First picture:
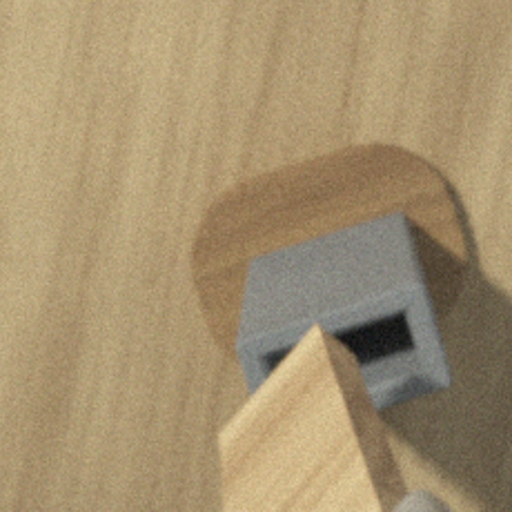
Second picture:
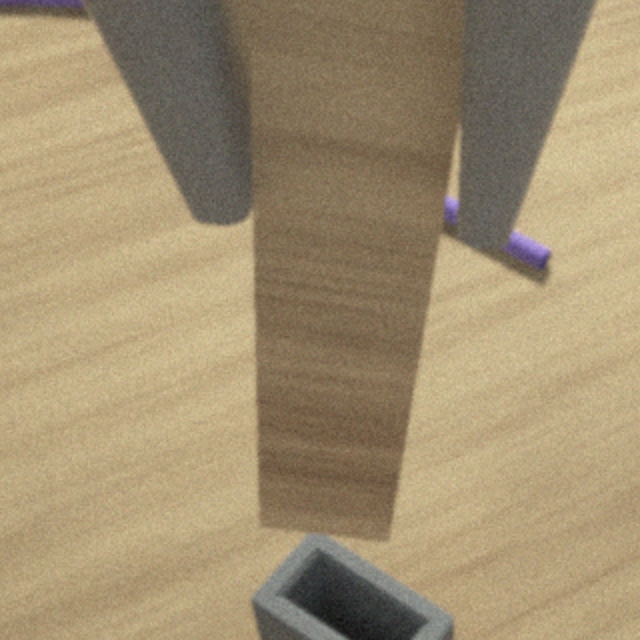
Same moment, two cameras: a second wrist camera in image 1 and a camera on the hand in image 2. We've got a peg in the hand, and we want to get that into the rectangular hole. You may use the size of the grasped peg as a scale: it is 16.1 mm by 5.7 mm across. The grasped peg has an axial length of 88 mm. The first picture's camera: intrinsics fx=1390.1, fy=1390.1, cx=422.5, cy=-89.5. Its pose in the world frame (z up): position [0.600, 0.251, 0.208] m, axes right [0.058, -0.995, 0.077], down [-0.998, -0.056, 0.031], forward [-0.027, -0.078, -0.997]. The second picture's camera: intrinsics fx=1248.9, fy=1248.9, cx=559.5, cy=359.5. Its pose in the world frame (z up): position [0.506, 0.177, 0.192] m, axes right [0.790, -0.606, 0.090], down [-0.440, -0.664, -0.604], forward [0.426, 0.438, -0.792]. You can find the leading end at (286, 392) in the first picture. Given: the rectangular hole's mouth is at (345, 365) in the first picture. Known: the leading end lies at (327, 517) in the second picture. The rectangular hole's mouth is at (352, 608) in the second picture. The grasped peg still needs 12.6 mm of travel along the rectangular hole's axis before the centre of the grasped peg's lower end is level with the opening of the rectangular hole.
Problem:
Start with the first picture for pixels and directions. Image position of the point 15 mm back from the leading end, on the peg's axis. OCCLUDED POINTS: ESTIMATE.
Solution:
(297, 440)

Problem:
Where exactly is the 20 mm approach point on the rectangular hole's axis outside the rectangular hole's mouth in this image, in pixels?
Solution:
(348, 431)

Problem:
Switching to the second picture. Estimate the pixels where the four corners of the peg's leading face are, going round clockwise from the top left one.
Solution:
(272, 497), (386, 511), (382, 538), (267, 524)

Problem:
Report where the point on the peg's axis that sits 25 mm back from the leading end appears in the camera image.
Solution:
(335, 413)

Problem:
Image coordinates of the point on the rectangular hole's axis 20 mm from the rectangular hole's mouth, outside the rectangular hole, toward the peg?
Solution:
(345, 533)

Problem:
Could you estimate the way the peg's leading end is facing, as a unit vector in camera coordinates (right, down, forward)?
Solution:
[-0.19, 0.56, 0.81]

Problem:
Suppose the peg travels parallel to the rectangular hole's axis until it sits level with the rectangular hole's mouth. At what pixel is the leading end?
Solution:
(332, 565)

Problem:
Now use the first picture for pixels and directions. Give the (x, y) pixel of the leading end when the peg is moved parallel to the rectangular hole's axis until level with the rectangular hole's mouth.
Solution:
(288, 353)

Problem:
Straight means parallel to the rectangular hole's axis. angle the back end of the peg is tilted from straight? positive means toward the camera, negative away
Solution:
+3°

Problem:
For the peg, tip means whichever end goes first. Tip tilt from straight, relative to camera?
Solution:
3° away from the camera.

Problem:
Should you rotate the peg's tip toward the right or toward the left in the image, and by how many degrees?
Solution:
Toward the right, 5°

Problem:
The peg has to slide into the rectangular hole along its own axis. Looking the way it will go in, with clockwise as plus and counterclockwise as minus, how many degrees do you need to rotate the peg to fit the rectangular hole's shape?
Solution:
+30°

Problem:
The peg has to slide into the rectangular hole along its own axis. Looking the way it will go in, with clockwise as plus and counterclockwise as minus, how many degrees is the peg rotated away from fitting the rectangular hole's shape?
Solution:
-30°

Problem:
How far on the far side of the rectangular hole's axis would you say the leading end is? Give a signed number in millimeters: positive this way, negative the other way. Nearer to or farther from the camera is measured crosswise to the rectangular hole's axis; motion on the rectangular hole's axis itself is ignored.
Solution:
-1.6

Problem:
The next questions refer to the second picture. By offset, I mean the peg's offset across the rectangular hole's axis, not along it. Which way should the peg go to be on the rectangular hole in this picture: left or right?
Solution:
right

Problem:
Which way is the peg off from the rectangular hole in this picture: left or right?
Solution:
left
